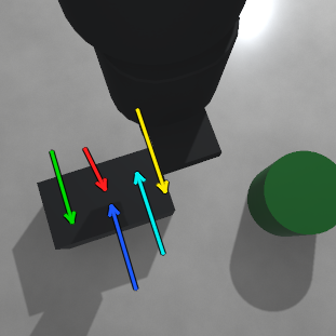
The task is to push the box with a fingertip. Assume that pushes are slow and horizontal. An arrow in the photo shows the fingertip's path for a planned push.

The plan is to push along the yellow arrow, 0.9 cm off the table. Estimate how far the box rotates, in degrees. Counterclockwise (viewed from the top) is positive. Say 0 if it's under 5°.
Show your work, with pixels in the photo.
The push goes from (137, 109) to (165, 191).
In the photo, it goes mostly down.
The center of mass is at (109, 200).
The push's line passes right of the center of mass.
Pushing down, right of the center of mass, turns it clockwise.
Answer: -38
